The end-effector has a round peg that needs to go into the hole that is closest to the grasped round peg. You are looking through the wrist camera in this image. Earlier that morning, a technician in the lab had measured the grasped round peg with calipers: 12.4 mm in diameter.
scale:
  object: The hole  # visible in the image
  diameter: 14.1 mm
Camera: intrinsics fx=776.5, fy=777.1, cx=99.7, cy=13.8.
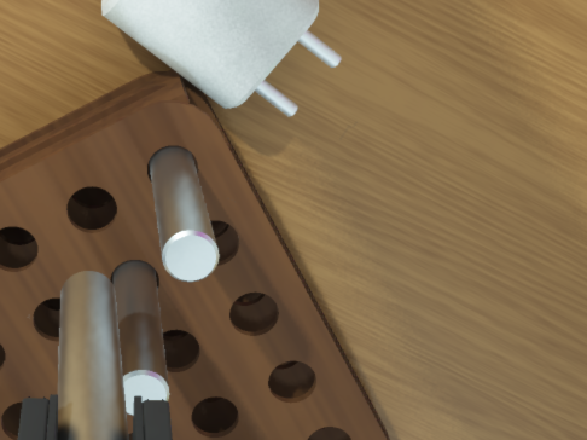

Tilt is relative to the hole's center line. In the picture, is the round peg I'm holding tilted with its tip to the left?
Yes

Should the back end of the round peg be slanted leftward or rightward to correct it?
It should be slanted leftward.
